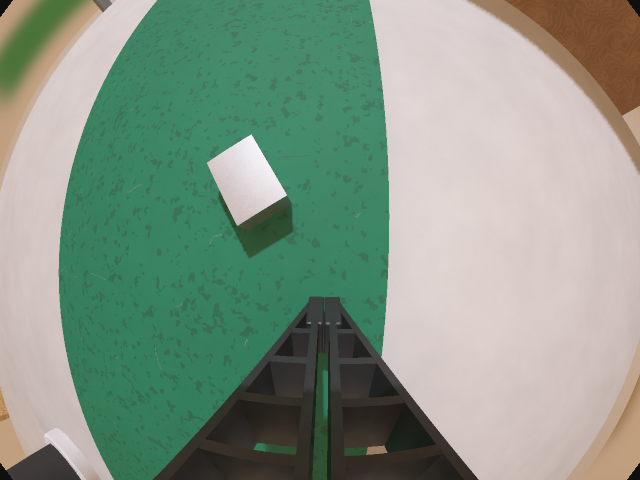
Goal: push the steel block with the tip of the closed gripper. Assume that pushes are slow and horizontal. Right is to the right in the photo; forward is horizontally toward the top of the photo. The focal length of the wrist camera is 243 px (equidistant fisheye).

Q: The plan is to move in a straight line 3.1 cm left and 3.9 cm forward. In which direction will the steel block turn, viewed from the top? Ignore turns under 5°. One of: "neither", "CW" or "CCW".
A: CW

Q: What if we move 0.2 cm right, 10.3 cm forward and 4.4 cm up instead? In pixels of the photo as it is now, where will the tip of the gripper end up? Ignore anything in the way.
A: (327, 18)
